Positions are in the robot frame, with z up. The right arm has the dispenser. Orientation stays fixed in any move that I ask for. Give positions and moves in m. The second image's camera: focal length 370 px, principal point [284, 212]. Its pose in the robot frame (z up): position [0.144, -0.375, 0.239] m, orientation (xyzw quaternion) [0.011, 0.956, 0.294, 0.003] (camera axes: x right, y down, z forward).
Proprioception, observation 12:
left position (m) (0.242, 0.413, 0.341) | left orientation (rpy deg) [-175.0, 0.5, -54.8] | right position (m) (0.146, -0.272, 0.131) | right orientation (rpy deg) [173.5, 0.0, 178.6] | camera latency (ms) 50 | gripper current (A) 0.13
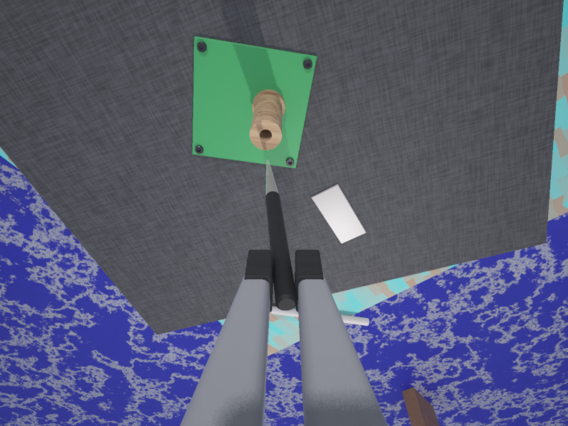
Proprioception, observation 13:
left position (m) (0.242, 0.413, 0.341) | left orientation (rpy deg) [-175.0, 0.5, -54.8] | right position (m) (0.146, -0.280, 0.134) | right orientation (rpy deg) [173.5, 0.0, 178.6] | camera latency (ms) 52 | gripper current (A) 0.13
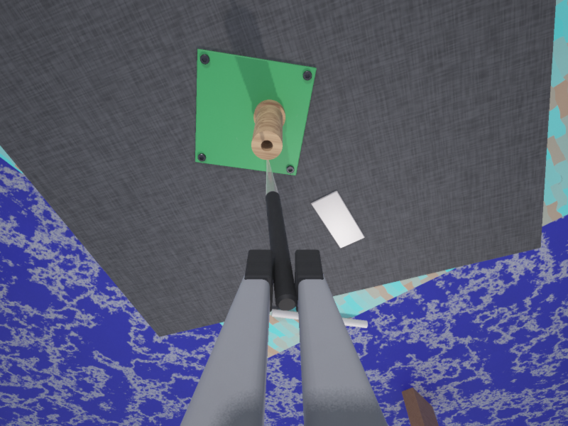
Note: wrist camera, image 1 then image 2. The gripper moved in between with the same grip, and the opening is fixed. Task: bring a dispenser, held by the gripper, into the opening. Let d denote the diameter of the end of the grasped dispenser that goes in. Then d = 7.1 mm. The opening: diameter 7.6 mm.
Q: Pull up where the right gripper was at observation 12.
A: (0.146, -0.272, 0.131)
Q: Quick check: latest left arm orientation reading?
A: [-175.0, 0.5, -54.8]
